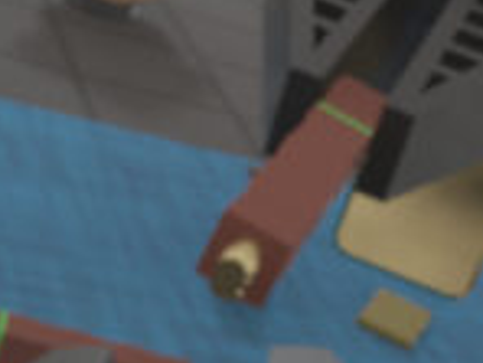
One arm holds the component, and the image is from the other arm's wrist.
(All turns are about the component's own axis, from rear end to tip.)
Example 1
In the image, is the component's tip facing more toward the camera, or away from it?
Toward

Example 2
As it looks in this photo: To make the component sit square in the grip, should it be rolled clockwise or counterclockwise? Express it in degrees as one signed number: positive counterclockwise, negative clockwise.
8.1

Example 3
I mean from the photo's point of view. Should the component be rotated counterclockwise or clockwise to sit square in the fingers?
Counterclockwise
